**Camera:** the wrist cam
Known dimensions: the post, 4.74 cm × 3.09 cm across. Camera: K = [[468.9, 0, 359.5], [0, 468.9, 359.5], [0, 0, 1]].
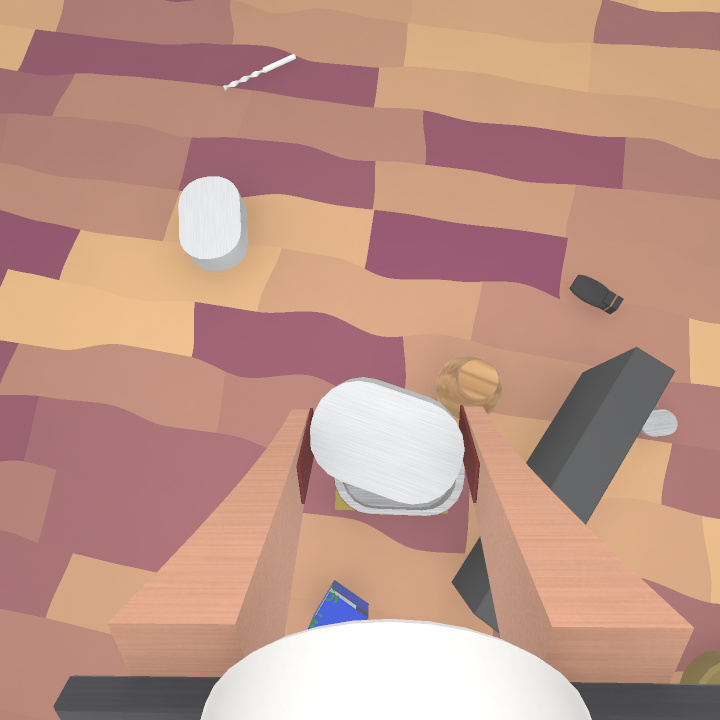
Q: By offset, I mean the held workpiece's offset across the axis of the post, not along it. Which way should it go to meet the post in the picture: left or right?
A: Right
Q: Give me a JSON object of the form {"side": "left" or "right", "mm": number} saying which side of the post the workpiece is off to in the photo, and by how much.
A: {"side": "left", "mm": 4}
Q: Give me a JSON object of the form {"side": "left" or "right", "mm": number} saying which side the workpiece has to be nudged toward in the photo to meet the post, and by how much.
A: {"side": "right", "mm": 4}
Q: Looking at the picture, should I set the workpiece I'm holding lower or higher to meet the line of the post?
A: lower
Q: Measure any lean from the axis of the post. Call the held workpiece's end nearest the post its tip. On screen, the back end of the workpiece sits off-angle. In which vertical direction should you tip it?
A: Up
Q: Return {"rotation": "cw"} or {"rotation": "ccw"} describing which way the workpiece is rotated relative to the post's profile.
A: {"rotation": "cw"}
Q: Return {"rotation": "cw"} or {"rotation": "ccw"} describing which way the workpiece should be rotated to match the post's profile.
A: {"rotation": "ccw"}
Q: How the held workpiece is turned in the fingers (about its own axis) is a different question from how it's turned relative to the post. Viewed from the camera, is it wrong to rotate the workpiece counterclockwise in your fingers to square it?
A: No
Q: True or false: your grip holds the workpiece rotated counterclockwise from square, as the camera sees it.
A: False
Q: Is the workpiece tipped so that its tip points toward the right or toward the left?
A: Its tip points toward the right.
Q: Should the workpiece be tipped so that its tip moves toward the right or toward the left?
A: Its tip should move toward the left.
